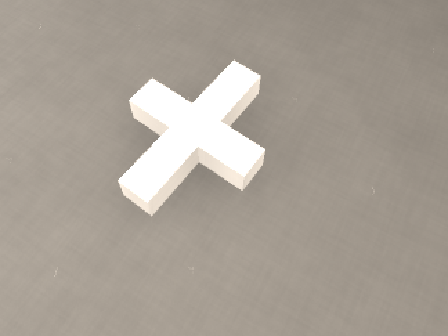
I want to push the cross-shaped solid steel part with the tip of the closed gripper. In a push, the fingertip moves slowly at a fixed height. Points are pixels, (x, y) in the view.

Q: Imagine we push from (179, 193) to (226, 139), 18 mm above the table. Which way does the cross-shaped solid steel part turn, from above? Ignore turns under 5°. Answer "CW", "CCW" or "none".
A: CCW
